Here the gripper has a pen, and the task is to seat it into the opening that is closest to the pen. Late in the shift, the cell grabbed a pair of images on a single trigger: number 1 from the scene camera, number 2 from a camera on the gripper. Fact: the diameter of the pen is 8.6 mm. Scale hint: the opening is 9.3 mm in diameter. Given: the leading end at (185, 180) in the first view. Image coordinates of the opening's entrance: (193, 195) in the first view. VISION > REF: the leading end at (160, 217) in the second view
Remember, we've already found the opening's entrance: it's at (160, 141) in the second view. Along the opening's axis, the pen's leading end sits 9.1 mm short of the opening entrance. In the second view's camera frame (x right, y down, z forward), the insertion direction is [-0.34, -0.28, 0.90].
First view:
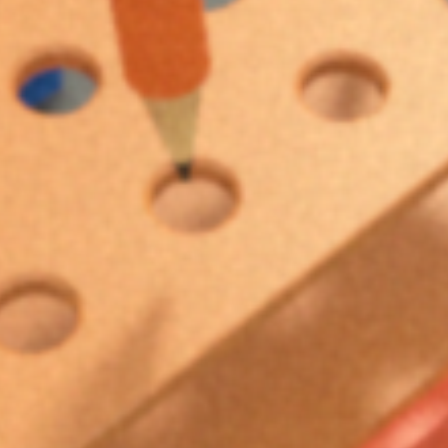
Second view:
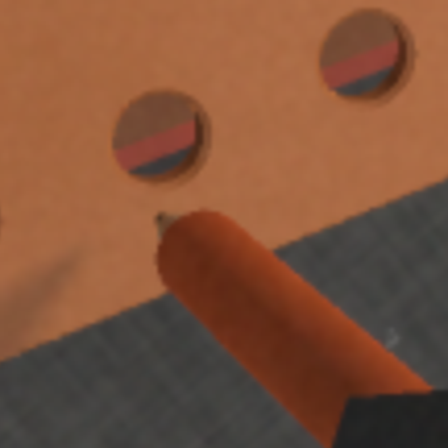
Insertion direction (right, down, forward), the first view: [-0.04, 0.53, 0.84]

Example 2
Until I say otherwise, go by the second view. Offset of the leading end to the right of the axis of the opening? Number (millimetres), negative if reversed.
-2.7

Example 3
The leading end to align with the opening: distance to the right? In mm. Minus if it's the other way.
2.7
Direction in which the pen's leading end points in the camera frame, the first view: [0.03, 0.59, 0.81]

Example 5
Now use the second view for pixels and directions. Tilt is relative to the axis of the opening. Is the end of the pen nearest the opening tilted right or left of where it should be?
right

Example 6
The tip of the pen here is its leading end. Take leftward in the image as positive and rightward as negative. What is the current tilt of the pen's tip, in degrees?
-2°

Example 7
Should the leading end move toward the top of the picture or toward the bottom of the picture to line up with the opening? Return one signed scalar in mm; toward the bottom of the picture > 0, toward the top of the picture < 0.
-4.6

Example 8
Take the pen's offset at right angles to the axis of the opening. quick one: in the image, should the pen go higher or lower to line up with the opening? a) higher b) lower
a
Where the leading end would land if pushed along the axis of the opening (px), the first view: (189, 235)
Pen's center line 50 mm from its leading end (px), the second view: (312, 358)
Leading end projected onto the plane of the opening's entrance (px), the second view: (134, 188)

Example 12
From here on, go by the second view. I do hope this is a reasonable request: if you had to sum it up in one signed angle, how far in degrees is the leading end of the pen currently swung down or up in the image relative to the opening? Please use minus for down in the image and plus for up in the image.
-6°

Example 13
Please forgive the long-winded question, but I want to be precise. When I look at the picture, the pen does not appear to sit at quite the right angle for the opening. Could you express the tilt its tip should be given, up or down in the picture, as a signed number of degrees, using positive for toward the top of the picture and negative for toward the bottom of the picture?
+6°
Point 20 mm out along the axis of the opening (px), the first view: (185, 68)
